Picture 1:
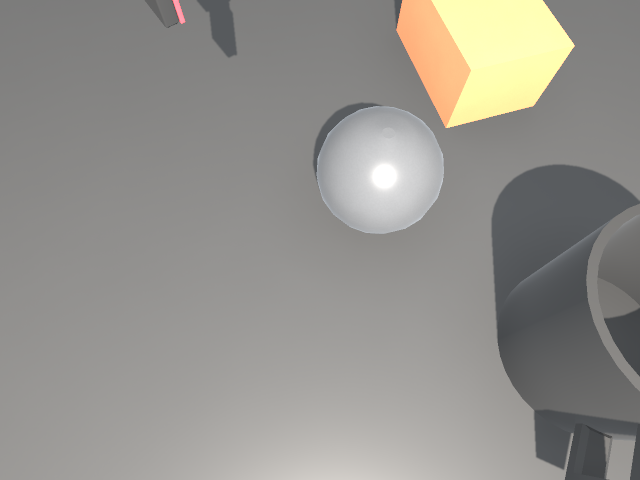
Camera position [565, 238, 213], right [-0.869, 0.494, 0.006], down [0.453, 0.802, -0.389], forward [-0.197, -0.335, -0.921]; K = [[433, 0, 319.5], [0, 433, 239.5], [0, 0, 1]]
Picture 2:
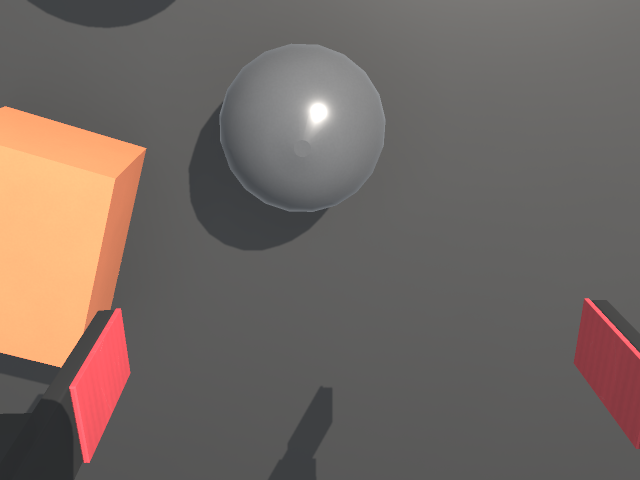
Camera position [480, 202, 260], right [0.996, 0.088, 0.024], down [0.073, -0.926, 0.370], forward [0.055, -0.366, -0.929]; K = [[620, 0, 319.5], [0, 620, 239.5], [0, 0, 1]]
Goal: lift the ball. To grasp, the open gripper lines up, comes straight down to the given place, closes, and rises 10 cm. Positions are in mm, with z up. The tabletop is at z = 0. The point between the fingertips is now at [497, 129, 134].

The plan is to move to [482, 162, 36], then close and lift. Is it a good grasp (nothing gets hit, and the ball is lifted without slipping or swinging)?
Yes

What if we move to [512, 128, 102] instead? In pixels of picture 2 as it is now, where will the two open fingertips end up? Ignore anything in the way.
[208, 288] and [579, 280]

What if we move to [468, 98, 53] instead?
[105, 294] and [390, 288]

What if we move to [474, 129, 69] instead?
[107, 231] and [428, 225]

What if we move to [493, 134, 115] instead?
[127, 283] and [534, 275]

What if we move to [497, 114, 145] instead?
[115, 423] and [581, 412]

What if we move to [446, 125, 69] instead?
[20, 237] and [342, 231]

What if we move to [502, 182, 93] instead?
[180, 85] and [577, 79]
